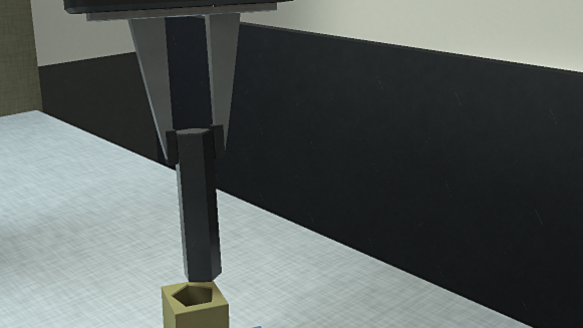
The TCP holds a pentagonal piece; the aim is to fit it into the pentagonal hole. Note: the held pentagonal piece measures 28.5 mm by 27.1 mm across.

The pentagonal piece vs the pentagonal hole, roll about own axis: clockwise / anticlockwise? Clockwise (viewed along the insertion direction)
clockwise

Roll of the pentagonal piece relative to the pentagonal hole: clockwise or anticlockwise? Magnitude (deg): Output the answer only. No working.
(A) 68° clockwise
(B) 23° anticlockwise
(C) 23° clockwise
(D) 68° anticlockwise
C

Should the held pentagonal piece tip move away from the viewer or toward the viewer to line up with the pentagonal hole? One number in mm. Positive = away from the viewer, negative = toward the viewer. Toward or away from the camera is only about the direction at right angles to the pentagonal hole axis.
-10.8

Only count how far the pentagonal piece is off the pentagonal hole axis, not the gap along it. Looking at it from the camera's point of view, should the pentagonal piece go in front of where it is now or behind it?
front

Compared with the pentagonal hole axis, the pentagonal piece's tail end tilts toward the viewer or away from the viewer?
away

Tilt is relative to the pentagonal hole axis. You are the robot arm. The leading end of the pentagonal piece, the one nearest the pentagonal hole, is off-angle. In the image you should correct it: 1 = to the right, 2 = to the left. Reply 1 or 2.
2

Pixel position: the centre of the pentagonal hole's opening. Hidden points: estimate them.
(194, 294)

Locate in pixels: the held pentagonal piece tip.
(202, 276)

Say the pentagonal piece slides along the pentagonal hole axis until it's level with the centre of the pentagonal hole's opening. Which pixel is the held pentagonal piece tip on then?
(202, 286)
